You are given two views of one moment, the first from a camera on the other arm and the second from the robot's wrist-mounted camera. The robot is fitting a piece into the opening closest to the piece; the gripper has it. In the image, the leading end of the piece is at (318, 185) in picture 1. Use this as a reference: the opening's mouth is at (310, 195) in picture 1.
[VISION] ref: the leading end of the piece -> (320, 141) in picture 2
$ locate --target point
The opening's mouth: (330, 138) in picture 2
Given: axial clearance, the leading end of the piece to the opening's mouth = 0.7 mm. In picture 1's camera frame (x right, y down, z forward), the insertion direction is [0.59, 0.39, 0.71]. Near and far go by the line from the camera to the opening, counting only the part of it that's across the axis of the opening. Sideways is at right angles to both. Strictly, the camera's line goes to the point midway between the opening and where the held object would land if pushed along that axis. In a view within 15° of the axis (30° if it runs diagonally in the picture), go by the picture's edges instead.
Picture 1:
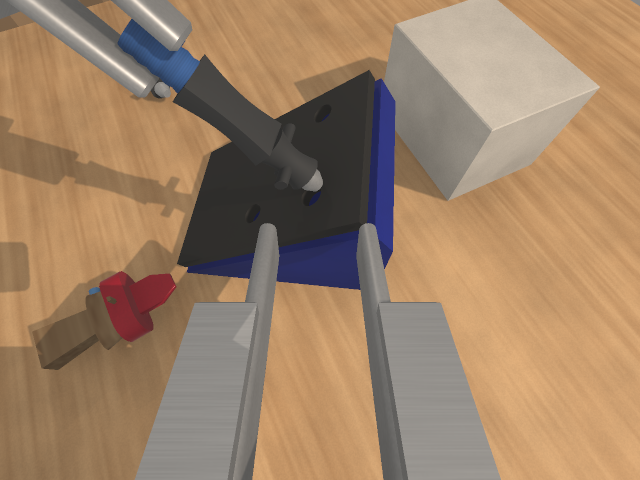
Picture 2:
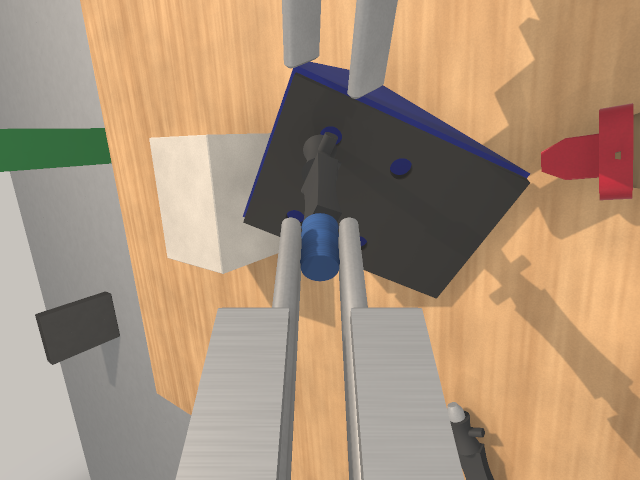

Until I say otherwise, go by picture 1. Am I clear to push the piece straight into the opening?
No. Tilt the piece's rear end 11° towards the camera, pivoting on its tip. Shift the piece 4.9 mm down in the image and 0.5 mm away from the camera. Then slide it straight in.
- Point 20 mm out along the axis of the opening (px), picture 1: (279, 168)
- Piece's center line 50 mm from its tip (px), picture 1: (214, 99)
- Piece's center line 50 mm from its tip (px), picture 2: (320, 209)
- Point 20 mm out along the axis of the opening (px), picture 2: (327, 153)
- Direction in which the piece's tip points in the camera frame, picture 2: [0.00, -0.68, 0.74]
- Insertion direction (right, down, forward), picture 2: [0.09, -0.54, 0.84]
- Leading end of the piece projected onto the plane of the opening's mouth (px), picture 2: (320, 140)
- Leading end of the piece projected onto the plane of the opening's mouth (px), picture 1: (319, 186)
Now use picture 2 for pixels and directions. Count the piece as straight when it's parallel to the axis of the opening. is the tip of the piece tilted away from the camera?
no
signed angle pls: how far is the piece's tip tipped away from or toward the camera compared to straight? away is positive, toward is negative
-8°
